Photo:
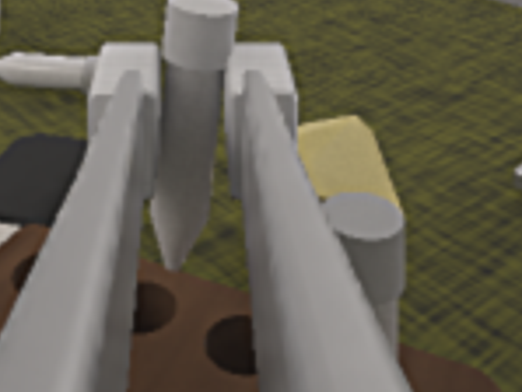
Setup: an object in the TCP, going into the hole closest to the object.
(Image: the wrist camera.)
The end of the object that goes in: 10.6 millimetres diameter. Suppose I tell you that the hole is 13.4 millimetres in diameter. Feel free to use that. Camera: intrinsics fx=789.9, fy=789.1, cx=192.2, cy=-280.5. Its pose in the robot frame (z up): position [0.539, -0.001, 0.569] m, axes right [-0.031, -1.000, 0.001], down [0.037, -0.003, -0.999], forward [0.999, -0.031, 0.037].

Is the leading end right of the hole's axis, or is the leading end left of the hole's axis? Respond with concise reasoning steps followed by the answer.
Leading end at (172, 266), hole at (139, 306)
Gap along the axis ≈ 7.1 mm
Pushed straight in, it lands at (172, 307)
Its miss has a component of 33.2 px right
Scale that way ≈ 5.63 px/mm
Offset = 33.2 / 5.63 = 5.9 mm
Answer: right

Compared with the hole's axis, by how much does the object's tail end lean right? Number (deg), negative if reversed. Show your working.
Leading end at (172, 266)
30 mm back along its center line: (192, 96)
If it were straight, that would be at (173, 95)
The difference has a component of 19.0 px right
At about 5.57 px/mm, that's 19.0 / 5.57 = 3.4 mm
Its tail end leans asin(3.4 / 30) = 7° that way, so its leading end points left
Answer: 7

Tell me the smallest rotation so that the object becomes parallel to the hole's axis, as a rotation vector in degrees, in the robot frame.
[-7, 1, 0]

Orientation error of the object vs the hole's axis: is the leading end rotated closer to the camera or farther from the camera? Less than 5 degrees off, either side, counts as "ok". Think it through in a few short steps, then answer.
Leading end at (172, 266)
30 mm back along its center line: (192, 96)
If it were straight, that would be at (173, 95)
The difference has a component of 0.8 px closer to the camera
At about 2.45 px/mm, that's 0.8 / 2.45 = 0.3 mm
Its tail end leans asin(0.3 / 30) = 1° that way, so its leading end points farther from the camera
Answer: ok

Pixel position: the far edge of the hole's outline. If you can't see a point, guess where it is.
(140, 281)

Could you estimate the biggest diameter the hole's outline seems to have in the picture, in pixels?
75 px

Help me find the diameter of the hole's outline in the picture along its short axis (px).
53 px

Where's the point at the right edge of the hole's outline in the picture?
(177, 305)

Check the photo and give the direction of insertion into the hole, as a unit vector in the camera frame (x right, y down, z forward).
[0.00, 1.00, -0.04]

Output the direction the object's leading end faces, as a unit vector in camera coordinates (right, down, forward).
[-0.12, 0.99, -0.03]

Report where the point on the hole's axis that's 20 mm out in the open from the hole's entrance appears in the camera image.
(140, 191)
